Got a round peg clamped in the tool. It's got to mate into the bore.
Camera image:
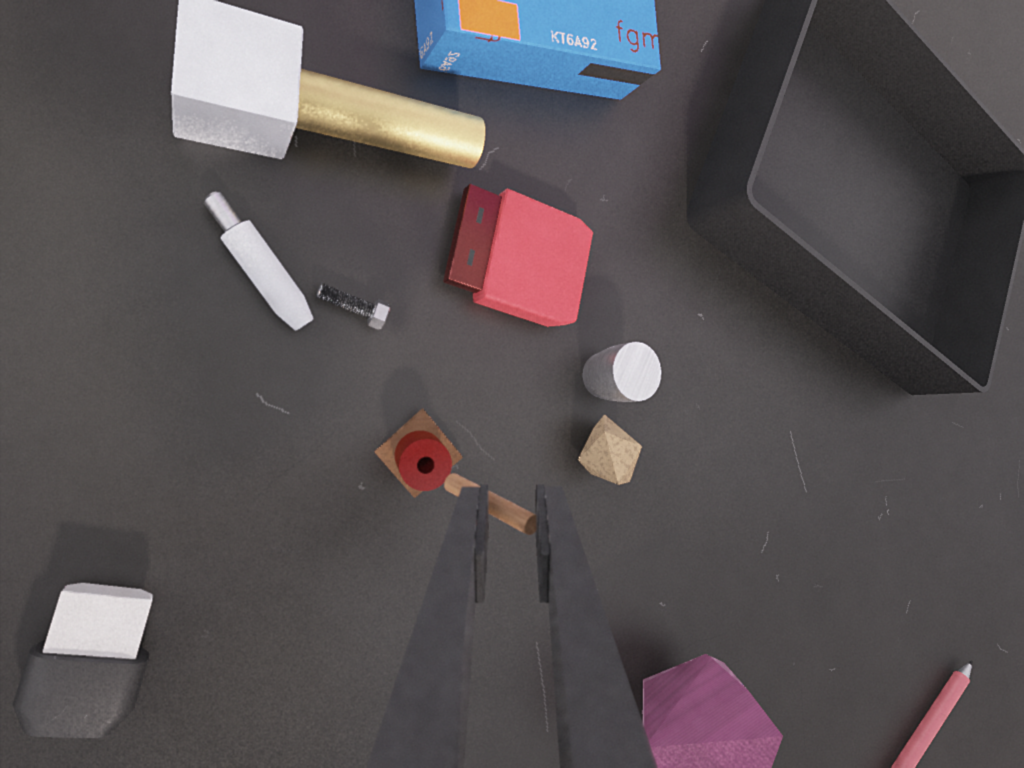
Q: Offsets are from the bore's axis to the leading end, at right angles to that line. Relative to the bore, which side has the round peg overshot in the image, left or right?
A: Right
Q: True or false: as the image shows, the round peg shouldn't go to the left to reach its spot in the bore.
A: False
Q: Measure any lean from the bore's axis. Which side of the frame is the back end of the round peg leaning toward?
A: Right
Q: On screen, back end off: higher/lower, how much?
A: Lower, 8°
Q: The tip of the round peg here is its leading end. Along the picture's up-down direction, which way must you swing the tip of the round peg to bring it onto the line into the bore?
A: Downward
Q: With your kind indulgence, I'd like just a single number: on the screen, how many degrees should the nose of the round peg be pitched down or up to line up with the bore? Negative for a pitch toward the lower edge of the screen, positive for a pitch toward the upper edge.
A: -8°
